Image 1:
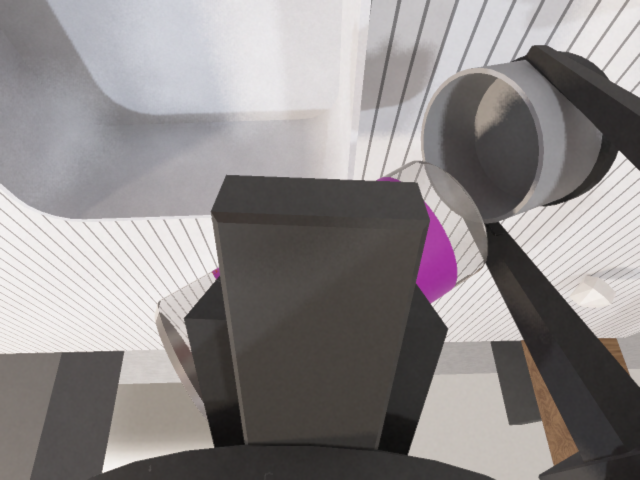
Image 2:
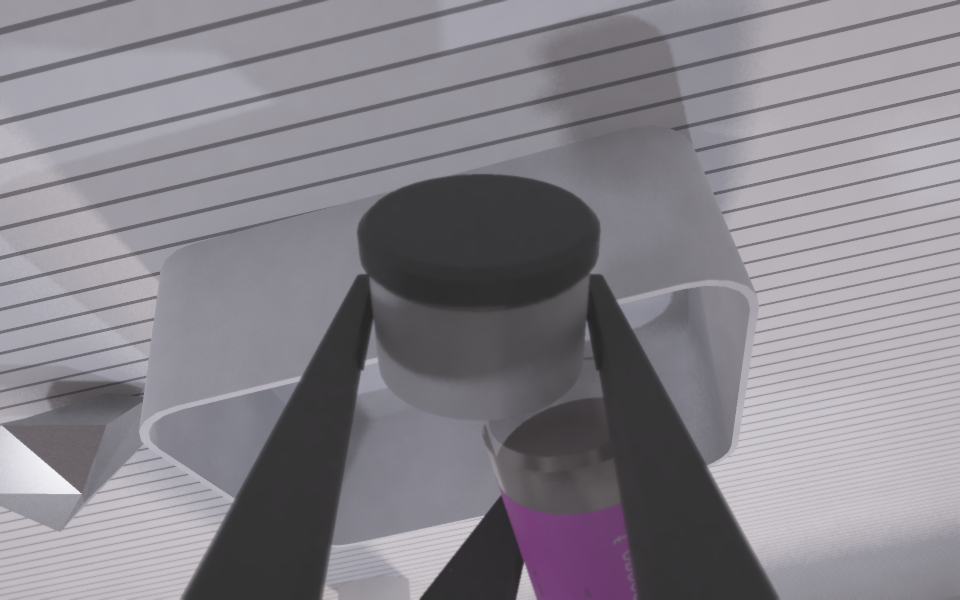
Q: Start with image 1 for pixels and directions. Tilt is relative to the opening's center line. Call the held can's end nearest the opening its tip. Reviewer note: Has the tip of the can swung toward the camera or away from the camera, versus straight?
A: The tip has swung 10° toward the camera.
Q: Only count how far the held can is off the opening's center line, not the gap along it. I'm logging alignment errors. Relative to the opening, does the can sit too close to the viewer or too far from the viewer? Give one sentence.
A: It sits too far from the viewer.
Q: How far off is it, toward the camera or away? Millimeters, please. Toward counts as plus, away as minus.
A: -11.6 mm
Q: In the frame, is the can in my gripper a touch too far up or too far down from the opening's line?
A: down
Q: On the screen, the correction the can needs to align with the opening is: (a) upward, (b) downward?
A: (a) upward
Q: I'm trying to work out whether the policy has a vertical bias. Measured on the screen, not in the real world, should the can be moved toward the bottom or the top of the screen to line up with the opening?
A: Top
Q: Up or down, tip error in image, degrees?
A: Up 12°
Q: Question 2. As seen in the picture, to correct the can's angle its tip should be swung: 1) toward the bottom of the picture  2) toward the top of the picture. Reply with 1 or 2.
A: 1
